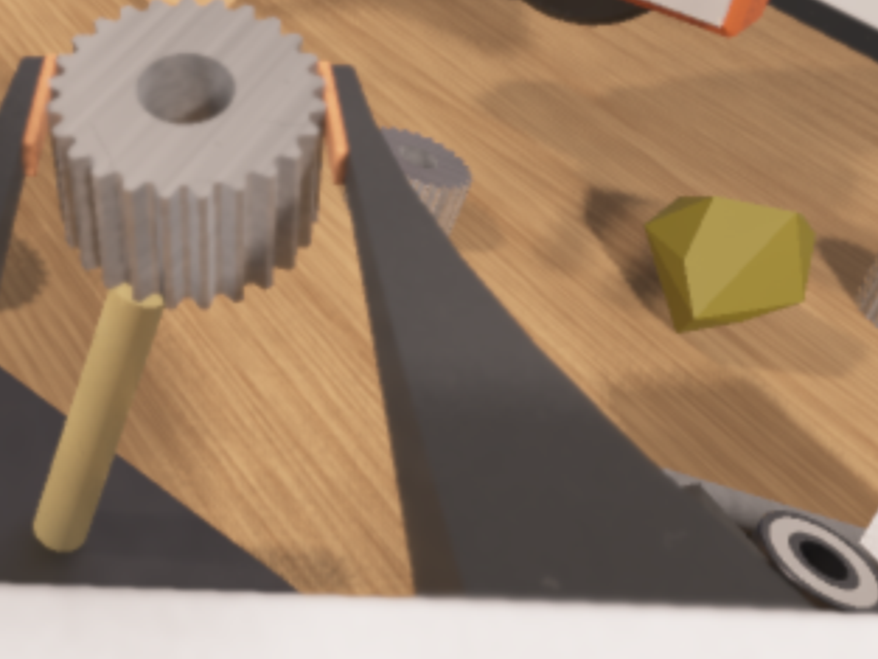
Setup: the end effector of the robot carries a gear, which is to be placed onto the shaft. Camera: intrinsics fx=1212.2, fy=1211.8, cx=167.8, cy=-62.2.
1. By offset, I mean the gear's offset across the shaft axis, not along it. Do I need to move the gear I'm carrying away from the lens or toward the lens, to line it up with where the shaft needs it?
I need to move it away from the lens.
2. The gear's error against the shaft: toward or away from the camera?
Toward
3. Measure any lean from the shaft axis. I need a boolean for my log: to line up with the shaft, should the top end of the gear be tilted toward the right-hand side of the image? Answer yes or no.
yes
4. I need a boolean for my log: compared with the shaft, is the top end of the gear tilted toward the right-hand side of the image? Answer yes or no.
no
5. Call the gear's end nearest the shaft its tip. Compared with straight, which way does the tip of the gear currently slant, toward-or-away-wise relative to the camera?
Away from the camera
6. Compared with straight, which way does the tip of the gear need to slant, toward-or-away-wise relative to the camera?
Toward the camera
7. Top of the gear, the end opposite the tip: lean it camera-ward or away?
Away
